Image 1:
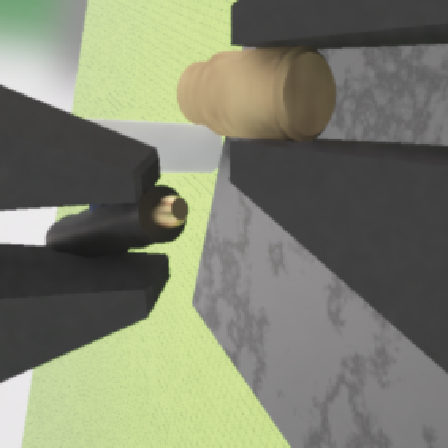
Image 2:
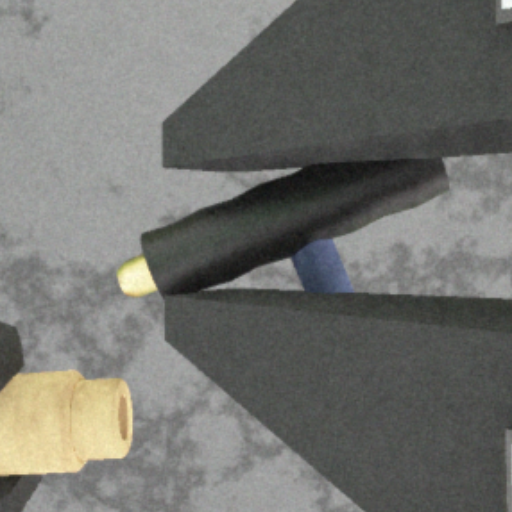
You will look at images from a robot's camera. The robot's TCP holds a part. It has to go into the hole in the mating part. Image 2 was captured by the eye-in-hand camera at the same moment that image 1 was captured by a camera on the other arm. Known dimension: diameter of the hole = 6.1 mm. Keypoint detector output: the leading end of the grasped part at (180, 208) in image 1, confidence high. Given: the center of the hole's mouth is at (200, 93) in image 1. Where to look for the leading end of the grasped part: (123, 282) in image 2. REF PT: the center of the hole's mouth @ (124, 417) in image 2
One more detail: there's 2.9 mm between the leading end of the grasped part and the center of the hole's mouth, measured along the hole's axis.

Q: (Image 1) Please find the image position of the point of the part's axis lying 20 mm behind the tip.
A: (119, 225)
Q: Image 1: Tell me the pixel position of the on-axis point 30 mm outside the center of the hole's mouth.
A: (103, 92)
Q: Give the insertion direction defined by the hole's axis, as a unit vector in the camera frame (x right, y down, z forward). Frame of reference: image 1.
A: [0.71, 0.00, -0.70]
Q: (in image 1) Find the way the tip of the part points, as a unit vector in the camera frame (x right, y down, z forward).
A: [0.66, -0.29, -0.69]
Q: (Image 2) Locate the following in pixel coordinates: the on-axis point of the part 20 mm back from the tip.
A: (263, 225)
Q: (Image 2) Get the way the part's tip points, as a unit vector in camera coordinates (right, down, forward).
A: [-0.91, 0.38, 0.15]
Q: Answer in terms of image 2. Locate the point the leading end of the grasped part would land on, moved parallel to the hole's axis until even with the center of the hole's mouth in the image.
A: (102, 284)
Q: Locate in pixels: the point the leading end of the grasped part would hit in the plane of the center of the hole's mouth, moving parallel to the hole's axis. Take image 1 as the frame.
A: (191, 211)
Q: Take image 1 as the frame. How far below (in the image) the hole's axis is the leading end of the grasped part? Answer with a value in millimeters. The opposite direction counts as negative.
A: 20
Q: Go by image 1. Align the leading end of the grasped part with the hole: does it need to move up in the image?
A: Yes
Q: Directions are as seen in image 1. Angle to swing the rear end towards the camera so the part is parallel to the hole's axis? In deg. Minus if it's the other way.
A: 4
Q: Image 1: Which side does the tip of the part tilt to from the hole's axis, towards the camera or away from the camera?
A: Towards
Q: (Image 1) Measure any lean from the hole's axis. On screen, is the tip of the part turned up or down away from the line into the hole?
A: up
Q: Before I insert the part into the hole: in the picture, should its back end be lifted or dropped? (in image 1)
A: Lifted
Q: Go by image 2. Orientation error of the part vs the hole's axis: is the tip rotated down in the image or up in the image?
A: Down
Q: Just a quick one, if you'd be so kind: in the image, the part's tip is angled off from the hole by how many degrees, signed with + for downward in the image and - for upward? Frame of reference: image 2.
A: +17°
